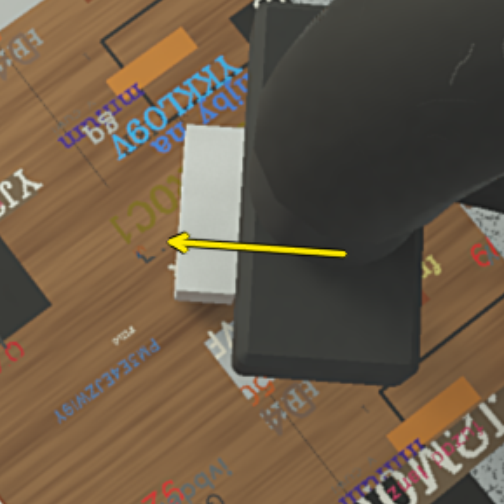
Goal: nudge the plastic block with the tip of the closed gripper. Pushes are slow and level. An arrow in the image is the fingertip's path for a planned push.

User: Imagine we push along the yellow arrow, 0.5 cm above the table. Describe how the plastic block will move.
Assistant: It slides, and turns clockwise by about 45° (seen from above).
